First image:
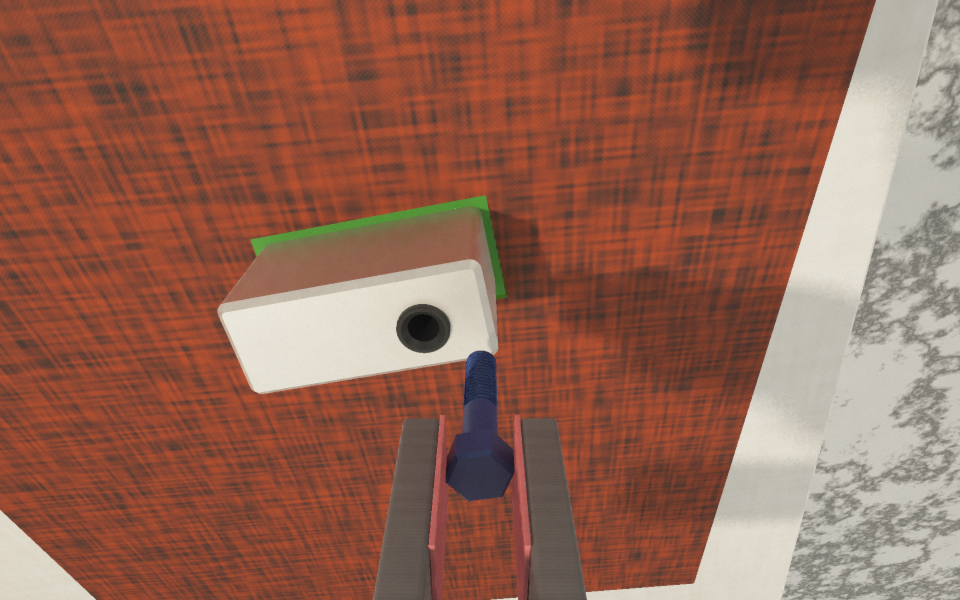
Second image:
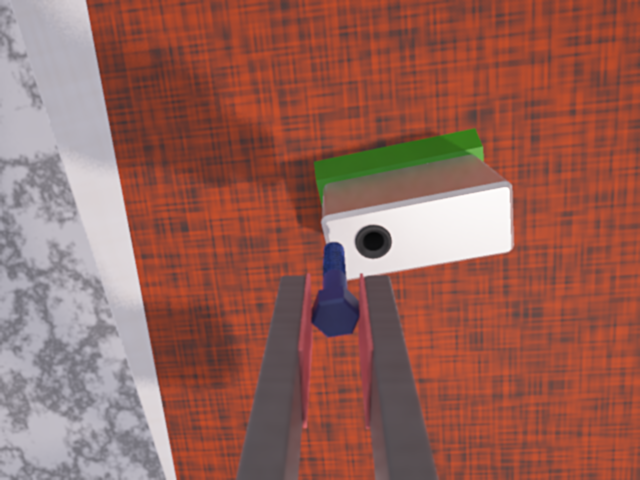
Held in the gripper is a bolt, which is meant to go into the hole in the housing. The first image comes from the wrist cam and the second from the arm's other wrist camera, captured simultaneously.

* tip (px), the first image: (481,362)
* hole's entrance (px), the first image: (423,331)
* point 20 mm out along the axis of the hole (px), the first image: (416,373)
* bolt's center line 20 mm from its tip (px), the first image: (480,410)
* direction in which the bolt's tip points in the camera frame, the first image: [0.01, -0.46, 0.89]
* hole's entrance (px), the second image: (373,243)
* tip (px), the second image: (334,250)
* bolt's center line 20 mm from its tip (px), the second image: (334,278)
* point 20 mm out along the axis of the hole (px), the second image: (378,268)
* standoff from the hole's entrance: 11.3 mm
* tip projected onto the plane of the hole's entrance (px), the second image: (334,237)
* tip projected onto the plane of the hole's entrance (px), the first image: (480,339)
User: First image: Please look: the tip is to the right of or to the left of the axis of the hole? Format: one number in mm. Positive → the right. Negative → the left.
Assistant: 15.7
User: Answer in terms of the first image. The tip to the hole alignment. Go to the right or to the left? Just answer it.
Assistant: left
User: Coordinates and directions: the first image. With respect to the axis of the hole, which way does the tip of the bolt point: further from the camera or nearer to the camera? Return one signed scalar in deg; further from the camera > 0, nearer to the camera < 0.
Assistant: 1
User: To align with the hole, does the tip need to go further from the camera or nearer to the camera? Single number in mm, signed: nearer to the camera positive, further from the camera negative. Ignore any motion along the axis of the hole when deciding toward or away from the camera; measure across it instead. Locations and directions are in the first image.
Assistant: 1.3
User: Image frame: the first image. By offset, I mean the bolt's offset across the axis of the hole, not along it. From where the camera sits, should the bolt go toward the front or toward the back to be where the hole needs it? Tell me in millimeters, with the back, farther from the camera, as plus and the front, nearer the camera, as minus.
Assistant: -1.3 mm
